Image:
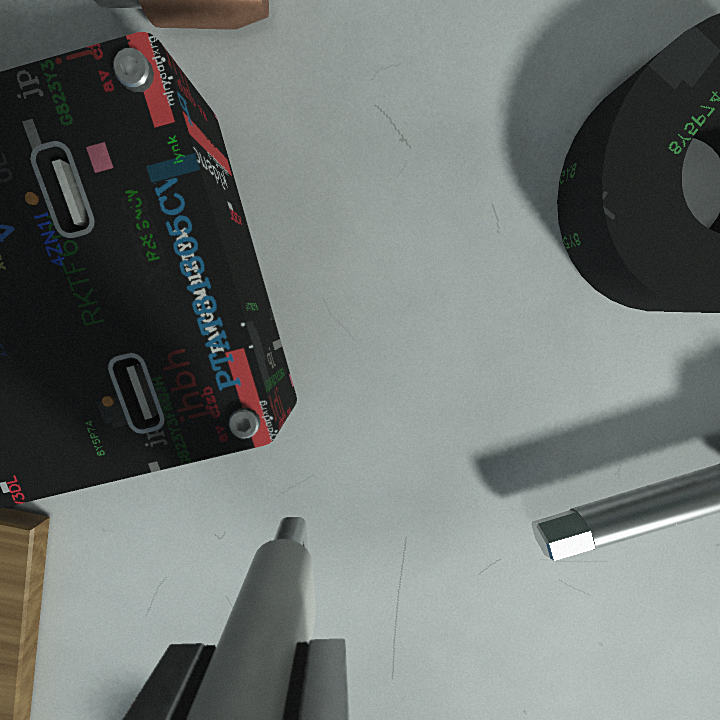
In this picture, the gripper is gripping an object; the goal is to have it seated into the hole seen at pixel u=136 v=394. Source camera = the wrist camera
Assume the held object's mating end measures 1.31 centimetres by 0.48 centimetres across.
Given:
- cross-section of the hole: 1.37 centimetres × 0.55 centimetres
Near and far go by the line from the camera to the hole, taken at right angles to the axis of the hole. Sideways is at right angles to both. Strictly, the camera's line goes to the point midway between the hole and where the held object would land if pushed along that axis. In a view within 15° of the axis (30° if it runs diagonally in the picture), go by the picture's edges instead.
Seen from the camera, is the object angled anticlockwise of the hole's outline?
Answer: No
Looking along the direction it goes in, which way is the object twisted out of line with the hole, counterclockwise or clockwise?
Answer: It's twisted 11.8° clockwise out of line.
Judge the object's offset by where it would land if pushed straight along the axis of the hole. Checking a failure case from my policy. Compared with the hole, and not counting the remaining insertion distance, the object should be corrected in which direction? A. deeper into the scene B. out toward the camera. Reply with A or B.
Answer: B
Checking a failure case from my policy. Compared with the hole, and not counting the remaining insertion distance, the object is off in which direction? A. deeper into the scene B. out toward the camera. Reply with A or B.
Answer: A
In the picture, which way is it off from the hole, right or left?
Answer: right
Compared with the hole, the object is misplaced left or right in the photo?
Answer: Right
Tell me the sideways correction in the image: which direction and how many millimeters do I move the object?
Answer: Left, 40.9 mm
